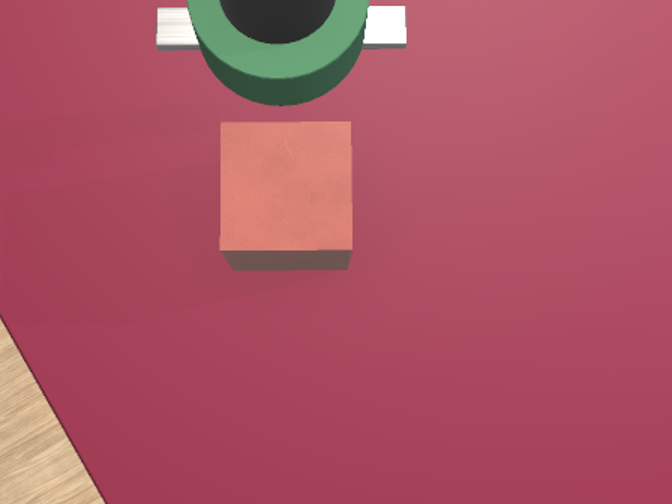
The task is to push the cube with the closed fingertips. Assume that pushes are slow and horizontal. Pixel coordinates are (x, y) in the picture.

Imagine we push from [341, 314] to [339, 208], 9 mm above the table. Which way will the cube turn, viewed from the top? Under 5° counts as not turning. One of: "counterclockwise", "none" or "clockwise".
counterclockwise
